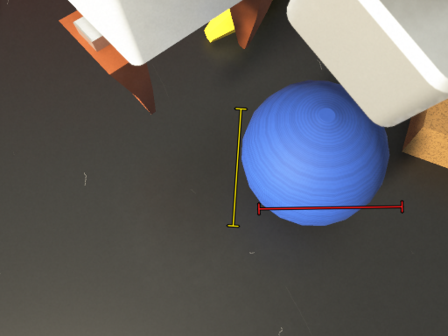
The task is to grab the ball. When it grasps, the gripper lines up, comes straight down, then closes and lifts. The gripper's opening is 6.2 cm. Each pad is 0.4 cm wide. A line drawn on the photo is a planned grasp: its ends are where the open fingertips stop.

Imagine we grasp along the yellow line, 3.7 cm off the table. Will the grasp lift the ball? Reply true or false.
false
